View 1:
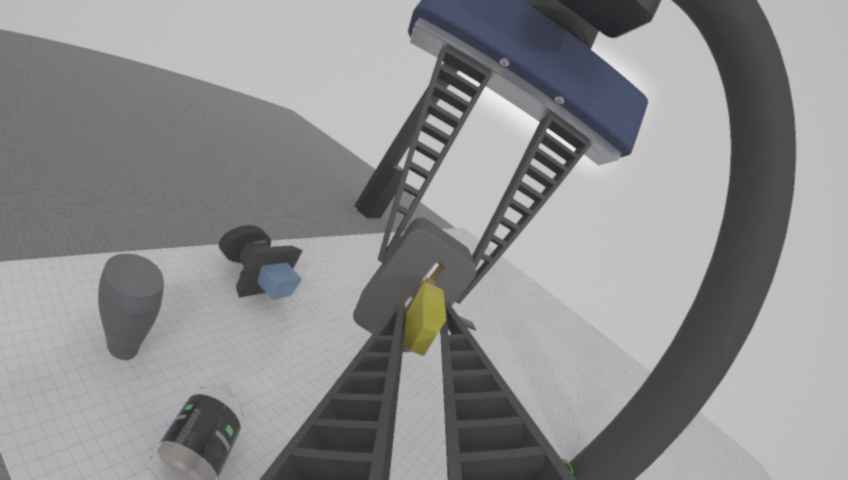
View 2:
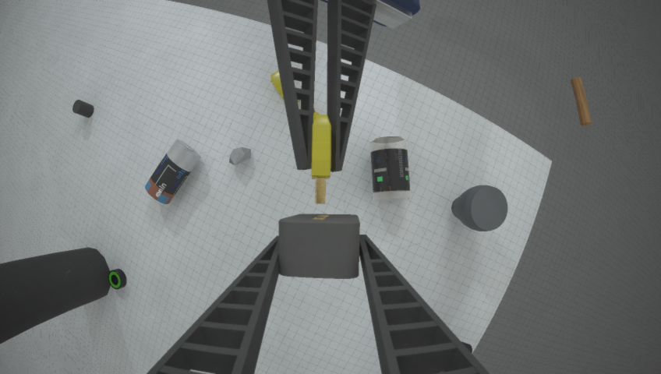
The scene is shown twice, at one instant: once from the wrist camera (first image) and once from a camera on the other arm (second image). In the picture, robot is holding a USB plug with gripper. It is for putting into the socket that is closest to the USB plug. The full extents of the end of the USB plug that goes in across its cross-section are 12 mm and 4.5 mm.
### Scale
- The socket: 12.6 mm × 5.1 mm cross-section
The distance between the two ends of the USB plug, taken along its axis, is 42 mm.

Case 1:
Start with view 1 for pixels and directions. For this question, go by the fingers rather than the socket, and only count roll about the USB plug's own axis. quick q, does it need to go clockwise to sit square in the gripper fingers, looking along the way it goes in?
no
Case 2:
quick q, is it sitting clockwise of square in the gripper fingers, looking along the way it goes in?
yes
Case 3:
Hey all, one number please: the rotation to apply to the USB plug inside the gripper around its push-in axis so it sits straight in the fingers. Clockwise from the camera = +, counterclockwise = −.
-28.2°
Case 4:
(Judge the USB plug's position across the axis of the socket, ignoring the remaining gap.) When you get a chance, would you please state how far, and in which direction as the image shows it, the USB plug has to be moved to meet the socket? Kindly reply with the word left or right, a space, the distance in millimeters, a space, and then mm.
right 3.2 mm
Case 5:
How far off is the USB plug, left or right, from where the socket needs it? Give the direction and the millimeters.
3.2 mm left
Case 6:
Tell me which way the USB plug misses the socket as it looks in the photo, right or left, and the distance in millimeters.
Left, 3.2 millimeters
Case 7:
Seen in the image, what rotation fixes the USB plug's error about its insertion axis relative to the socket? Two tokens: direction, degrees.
clockwise 8.9
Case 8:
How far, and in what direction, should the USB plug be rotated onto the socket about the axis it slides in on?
8.9 degrees clockwise
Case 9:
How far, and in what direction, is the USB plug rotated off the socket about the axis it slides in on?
8.9 degrees counterclockwise
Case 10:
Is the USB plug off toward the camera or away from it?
away
